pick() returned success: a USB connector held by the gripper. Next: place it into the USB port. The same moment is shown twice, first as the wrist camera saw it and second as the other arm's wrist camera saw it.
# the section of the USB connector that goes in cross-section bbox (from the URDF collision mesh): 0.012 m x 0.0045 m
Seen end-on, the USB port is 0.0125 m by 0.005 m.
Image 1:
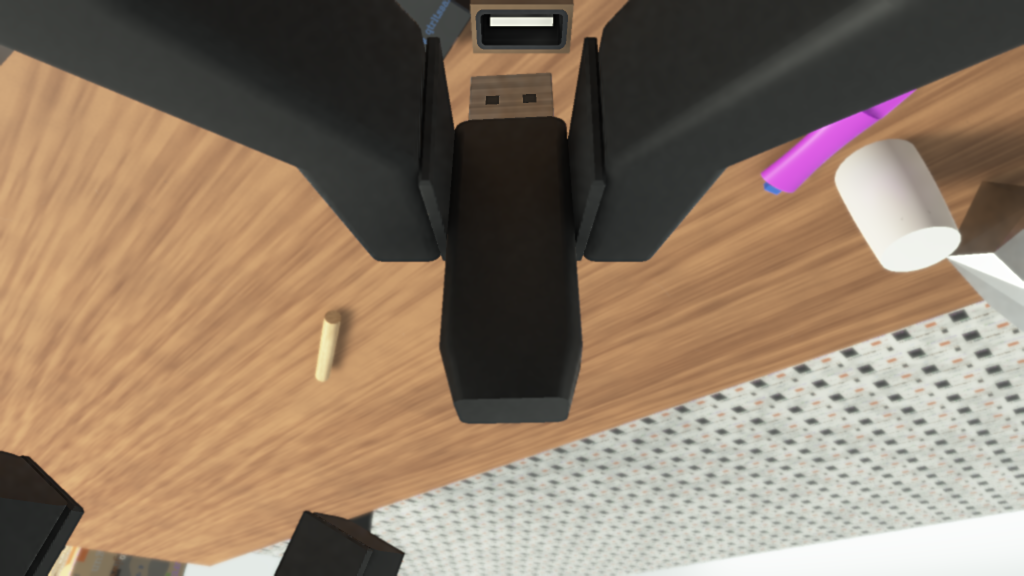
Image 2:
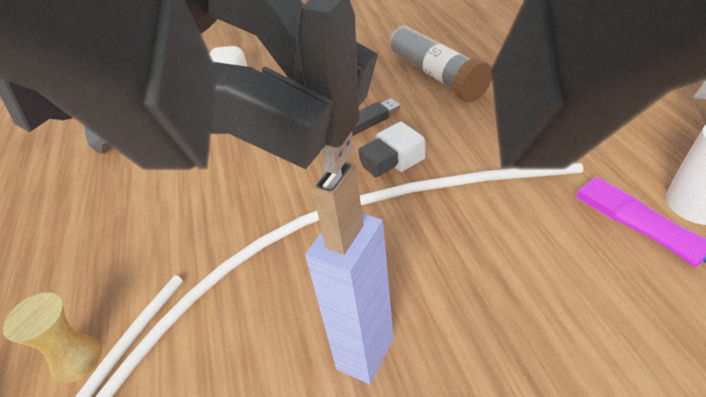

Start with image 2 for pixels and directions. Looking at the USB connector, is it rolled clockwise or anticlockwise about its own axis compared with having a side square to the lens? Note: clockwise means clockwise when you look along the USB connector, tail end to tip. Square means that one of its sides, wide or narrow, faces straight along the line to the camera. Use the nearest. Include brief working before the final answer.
Across its tip, its midline runs from (332, 158) to (345, 162)
Square to the camera, that would run from (331, 161) to (345, 160)
So it's rolled about 29° clockwise
So: Clockwise
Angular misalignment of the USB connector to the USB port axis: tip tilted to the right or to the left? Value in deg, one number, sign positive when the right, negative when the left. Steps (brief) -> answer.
Tip at (338, 160)
30 mm back along its center line: (331, 77)
If it were straight, that would be at (324, 75)
The difference has a component of 6.4 px to the right
At about 3.75 px/mm, that's 6.4 / 3.75 = 1.7 mm
Its tail end leans asin(1.7 / 30) = 3° that way, so its tip points to the left
So: -3
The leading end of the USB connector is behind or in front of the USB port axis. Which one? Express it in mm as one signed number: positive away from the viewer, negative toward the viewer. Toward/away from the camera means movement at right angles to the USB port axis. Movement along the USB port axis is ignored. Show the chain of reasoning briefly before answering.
Image 2: tip at (338, 160), USB port at (334, 175)
Image 1: tip at (511, 86), USB port at (521, 29)
Let g be the gap along the axis, d the offset away from image 2's camera, and s the offset to the right in image 2
s ≈ 2.3 mm
In image 2 it looks 4.3 mm out along the axis: 0.75 g + 0.66 d - 0.01 s = 4.3
In image 1 it looks 7.7 mm out along the axis: 0.49 g - 0.49 d + 0.72 s = 7.7
Solving: g = 8.8 mm, d = -3.5 mm
So: -3.5
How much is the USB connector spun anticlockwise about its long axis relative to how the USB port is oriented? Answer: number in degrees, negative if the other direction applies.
+3
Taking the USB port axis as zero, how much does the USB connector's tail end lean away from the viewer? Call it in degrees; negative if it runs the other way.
-2
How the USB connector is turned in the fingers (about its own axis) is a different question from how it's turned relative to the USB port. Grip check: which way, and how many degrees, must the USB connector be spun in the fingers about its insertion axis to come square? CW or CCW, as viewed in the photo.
CW 3°
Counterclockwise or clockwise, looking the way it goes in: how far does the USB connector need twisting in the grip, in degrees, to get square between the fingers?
clockwise, 3 degrees
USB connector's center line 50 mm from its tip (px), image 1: (512, 400)
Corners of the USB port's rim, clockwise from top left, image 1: (480, 14), (563, 14), (561, 45), (481, 45)
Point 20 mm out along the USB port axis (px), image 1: (523, 110)
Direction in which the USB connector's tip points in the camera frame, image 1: [0.00, -0.84, 0.54]
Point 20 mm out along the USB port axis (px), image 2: (325, 126)
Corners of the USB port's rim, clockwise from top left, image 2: (336, 162), (349, 165), (331, 190), (317, 185)
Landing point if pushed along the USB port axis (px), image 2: (342, 181)
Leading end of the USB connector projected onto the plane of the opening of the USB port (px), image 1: (511, 53)
